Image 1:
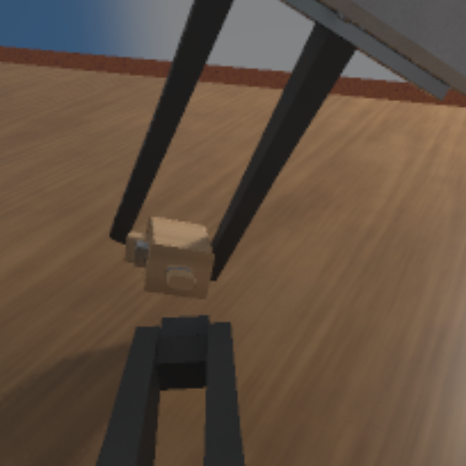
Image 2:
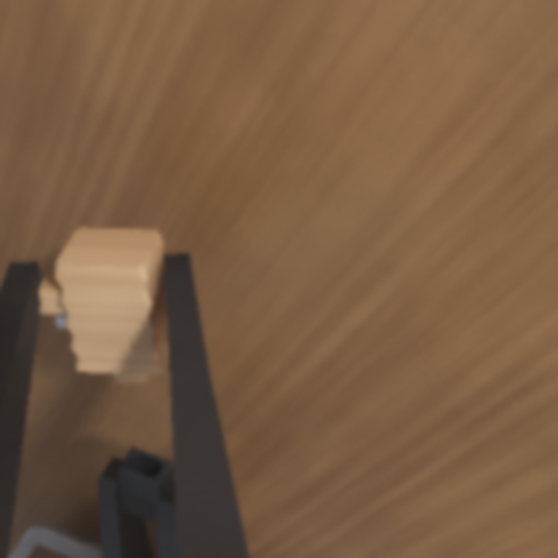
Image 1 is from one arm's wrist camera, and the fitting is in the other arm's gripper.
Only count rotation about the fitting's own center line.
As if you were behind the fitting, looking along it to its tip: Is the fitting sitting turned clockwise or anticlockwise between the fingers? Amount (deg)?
clockwise, 14 deg
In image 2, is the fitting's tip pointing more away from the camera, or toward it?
away
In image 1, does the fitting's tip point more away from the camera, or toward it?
toward
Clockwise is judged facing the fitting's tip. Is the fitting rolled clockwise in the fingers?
no
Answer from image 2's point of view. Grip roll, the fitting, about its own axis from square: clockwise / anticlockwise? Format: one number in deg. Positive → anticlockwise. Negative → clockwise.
-14
